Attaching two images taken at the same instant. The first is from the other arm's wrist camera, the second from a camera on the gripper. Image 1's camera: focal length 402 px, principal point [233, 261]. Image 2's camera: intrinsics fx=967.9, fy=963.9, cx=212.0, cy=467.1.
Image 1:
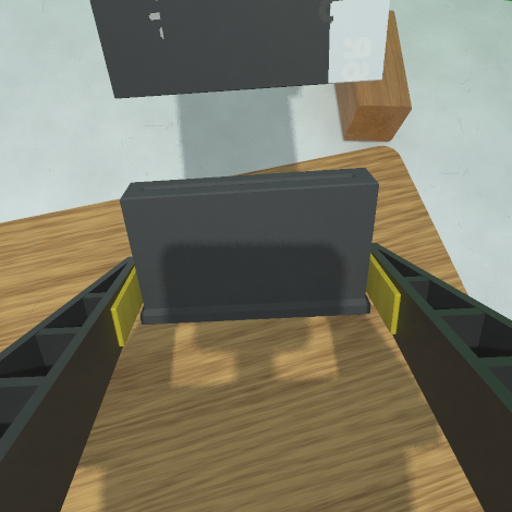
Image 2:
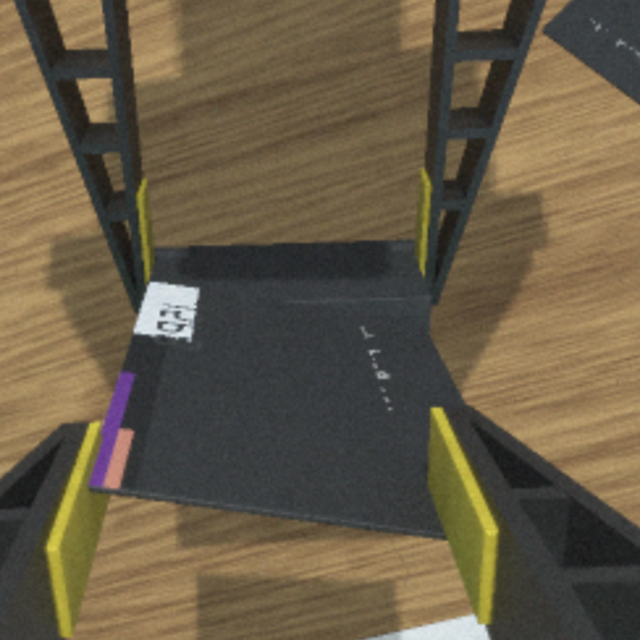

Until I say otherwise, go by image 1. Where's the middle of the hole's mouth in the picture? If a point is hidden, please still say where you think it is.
[246, 182]
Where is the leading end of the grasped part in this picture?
[239, 89]
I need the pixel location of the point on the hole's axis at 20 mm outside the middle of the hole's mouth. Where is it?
[242, 101]
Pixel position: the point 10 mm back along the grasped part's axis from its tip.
[234, 32]
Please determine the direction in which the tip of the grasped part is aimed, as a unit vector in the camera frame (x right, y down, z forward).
[0.10, 0.82, 0.56]
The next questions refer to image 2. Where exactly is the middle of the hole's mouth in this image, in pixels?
[284, 326]
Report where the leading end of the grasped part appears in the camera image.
[286, 303]
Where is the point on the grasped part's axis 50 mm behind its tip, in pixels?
[298, 401]
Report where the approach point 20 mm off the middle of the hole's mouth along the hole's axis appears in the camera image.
[284, 361]
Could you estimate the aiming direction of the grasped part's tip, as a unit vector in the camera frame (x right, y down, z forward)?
[0.03, -0.45, 0.89]
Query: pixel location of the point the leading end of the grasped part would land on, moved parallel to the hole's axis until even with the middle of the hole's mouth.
[285, 264]
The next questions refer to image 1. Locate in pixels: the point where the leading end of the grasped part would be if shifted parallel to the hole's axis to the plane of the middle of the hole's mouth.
[245, 204]
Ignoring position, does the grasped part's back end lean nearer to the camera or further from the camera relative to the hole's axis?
Nearer
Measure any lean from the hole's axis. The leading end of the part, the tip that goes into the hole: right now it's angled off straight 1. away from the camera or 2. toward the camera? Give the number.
1
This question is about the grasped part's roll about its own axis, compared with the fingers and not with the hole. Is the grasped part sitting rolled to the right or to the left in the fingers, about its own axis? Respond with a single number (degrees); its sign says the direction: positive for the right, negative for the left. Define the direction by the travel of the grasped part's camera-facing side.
-11.5
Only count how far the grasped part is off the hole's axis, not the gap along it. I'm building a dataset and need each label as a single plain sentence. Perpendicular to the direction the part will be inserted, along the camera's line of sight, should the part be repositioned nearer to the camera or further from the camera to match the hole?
It should be repositioned further from the camera.
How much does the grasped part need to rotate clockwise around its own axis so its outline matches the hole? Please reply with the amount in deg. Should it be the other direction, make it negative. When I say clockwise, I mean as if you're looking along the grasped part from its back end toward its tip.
-10.7
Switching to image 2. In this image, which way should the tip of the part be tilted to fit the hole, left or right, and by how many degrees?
Right, 1.9 degrees
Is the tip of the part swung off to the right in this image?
No.
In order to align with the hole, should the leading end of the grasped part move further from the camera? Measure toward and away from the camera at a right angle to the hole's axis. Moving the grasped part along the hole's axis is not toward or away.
Yes
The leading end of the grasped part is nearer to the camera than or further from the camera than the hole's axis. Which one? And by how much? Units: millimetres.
Nearer, 14.3 mm
